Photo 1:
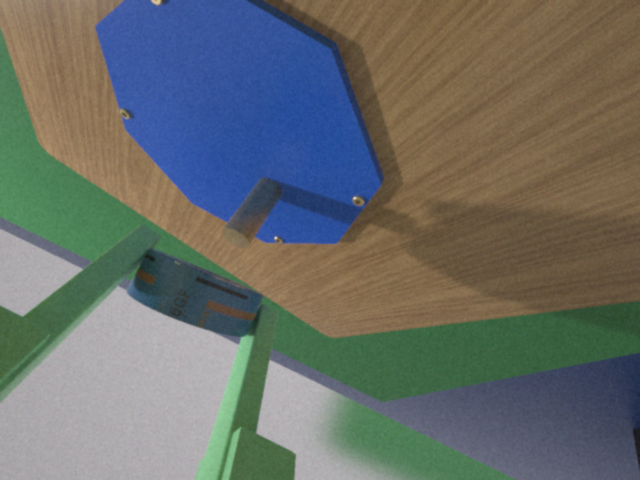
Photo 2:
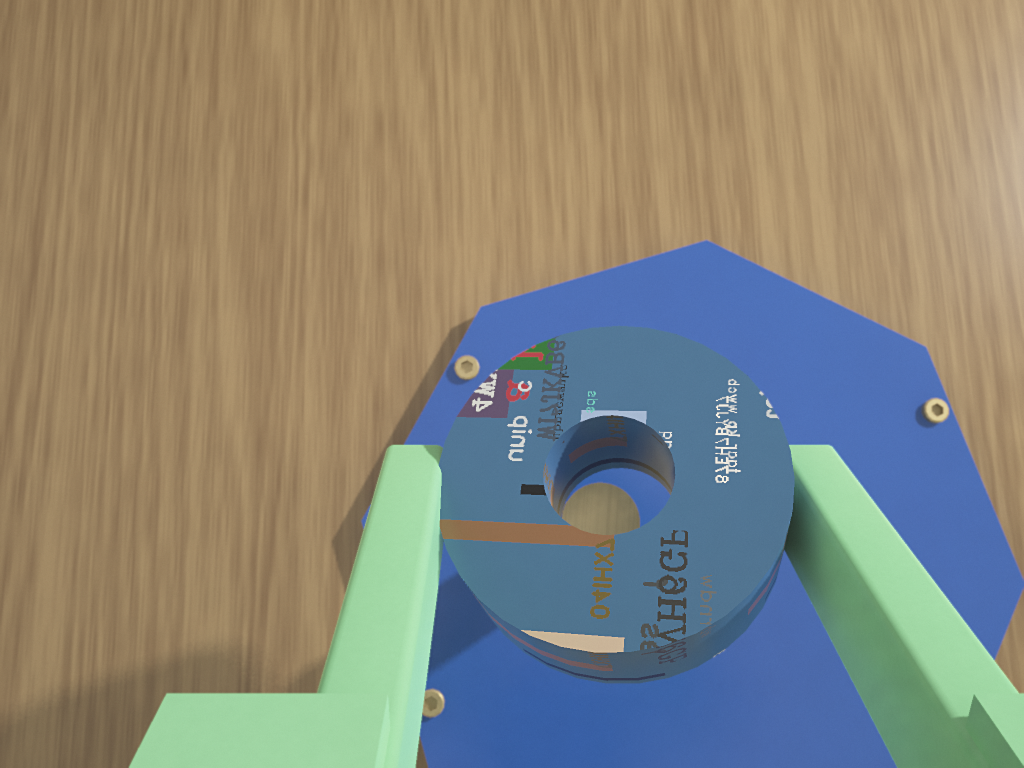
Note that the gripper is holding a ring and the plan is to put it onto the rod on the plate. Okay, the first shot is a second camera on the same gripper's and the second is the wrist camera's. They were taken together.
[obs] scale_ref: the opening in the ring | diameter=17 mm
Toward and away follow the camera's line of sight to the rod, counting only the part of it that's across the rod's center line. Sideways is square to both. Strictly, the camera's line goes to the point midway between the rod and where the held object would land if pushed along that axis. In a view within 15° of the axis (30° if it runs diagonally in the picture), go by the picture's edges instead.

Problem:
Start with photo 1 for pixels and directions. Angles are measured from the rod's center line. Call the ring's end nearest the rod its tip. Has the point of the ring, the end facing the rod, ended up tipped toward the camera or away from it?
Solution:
Toward the camera
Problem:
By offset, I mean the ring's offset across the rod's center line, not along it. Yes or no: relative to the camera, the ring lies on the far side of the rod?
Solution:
No
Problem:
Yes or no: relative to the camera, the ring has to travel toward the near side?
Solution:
No
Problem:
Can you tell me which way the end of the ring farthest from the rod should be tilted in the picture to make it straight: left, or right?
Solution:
Left
